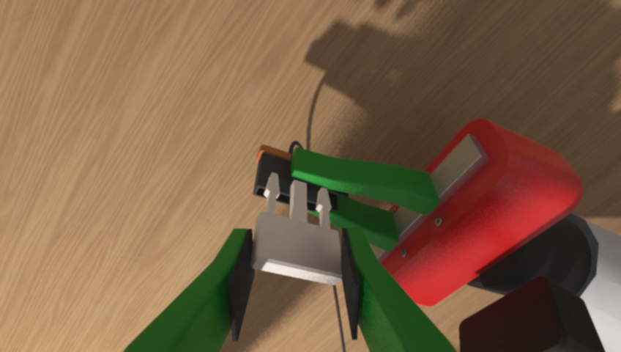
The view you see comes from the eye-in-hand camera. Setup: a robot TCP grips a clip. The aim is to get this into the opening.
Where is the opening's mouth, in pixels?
[287, 199]
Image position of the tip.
[298, 184]
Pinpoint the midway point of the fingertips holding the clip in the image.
[297, 251]
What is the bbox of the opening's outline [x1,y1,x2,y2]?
[255, 187, 318, 211]
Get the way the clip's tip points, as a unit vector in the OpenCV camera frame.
[-0.02, -0.68, 0.74]
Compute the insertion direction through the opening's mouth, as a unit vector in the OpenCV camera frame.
[-0.01, -0.68, 0.74]
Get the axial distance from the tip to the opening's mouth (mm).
3.0 mm
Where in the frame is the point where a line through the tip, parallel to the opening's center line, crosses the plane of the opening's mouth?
[298, 179]
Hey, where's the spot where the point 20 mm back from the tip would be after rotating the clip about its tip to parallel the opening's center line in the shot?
[297, 215]
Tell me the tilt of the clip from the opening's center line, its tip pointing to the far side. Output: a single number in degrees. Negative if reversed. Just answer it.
0
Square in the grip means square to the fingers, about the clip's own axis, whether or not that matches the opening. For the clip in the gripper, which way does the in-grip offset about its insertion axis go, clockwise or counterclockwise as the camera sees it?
clockwise
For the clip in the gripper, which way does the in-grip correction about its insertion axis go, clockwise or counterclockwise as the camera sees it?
counterclockwise
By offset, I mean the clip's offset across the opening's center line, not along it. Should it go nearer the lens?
No
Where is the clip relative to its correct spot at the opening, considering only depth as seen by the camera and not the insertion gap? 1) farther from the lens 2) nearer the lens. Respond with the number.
2
